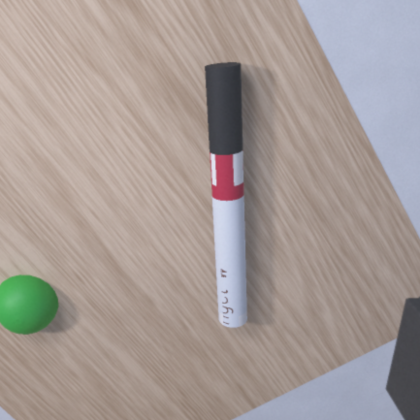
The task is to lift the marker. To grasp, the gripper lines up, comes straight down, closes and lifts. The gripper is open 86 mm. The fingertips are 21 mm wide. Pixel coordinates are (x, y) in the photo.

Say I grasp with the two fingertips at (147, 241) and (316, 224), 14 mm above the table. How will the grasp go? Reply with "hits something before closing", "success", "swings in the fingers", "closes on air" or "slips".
slips
